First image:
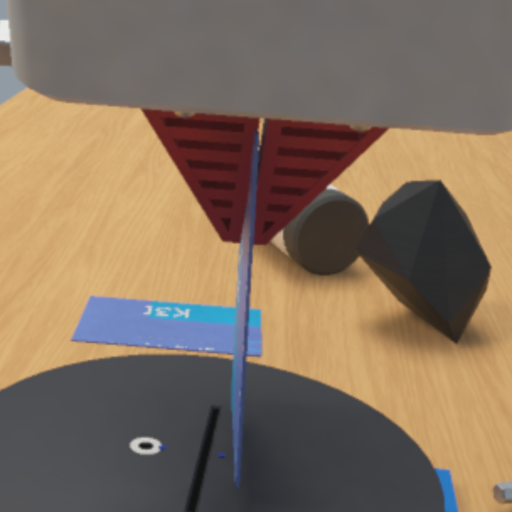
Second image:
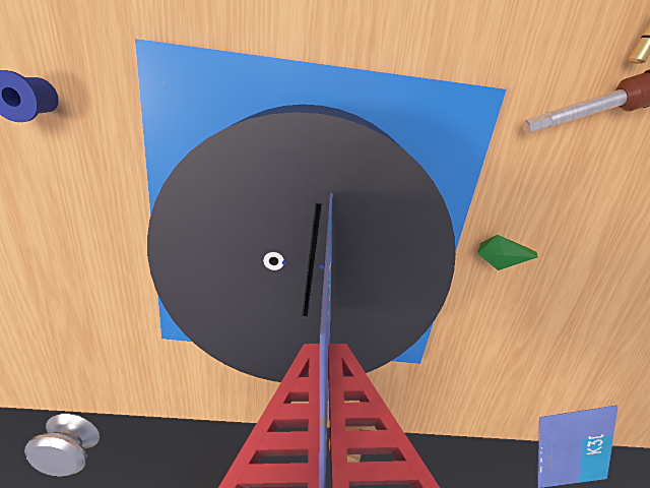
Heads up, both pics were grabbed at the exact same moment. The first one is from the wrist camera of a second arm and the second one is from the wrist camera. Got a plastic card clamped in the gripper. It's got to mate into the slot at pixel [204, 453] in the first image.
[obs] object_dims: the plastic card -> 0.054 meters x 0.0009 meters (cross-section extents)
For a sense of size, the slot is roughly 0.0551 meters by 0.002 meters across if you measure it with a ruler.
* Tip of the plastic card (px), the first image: (234, 437)
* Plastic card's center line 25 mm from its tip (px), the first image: (239, 352)
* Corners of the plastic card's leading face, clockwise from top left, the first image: (231, 397), (234, 397), (239, 485), (235, 484)
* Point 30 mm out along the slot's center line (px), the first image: (213, 352)
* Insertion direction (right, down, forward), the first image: [-0.04, 0.90, 0.43]
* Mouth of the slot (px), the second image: (311, 265)
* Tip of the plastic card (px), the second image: (330, 256)
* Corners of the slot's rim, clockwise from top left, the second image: (316, 205), (321, 205), (307, 316), (303, 316)
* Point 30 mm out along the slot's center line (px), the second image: (308, 307)
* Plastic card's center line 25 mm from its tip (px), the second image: (329, 287)
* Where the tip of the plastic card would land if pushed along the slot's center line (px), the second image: (330, 253)
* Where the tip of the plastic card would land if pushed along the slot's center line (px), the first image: (234, 445)

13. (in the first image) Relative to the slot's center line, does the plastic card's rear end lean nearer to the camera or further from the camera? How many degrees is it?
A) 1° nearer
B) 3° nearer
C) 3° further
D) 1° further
C

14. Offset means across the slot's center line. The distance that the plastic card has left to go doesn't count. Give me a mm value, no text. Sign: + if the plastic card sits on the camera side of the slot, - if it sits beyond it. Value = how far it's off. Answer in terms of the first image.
-6.0

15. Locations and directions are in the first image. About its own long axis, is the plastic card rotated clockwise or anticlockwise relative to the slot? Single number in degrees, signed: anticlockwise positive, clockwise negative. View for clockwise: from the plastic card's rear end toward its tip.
7

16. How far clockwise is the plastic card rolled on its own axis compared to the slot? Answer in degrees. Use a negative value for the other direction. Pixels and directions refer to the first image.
-7

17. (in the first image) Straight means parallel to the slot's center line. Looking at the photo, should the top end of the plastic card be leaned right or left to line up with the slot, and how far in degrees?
Right, 2°

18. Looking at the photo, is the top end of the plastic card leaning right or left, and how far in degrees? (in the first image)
Left, 2°

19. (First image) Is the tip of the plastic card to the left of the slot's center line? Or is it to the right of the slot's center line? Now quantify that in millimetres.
7.6 mm right

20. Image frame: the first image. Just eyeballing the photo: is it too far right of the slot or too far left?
It's too far right.
